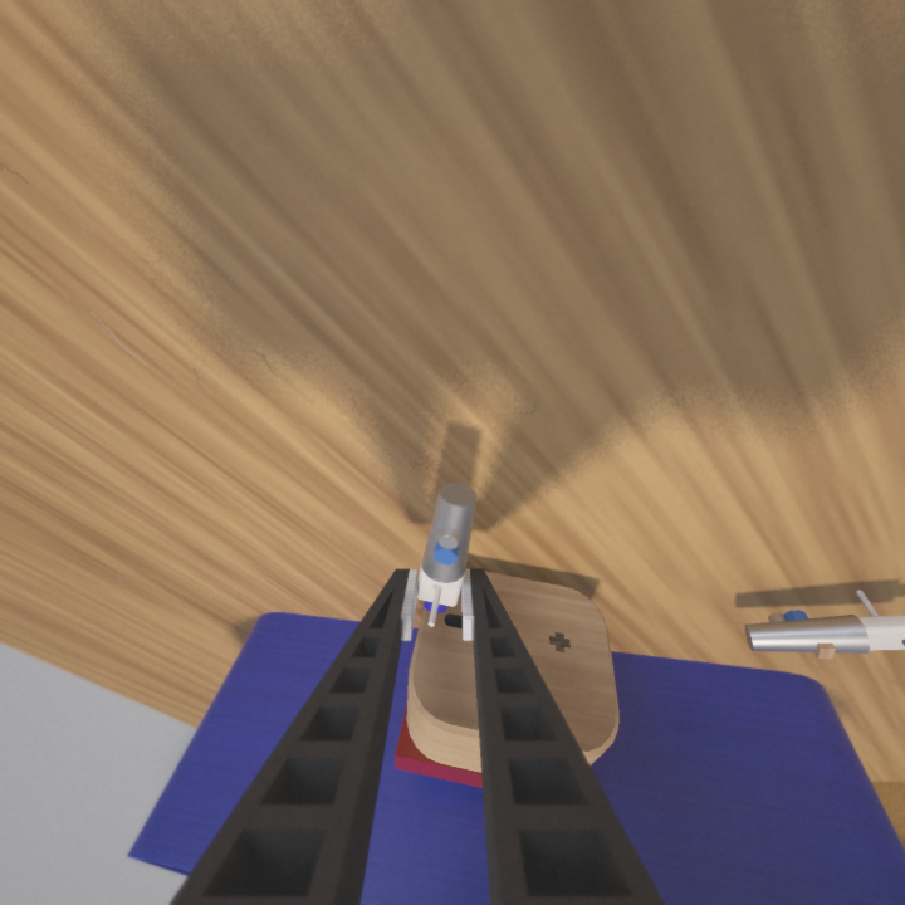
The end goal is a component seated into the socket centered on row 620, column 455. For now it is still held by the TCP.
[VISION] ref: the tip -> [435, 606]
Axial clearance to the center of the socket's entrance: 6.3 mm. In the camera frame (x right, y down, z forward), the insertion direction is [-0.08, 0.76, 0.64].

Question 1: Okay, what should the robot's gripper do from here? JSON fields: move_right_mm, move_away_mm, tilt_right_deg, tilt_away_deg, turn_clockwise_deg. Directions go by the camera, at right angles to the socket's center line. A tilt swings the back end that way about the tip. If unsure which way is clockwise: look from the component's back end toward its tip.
{"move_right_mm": 6.0, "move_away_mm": 0.3, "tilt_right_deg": -3, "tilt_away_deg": -1, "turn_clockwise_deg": 0}
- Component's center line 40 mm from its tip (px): [456, 501]
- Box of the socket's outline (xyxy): [444, 613, 467, 628]
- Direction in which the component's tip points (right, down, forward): [-0.14, 0.77, 0.63]
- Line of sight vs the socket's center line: 29°
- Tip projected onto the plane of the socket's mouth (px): [433, 618]
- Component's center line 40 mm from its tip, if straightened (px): [446, 502]
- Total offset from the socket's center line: 6.0 mm
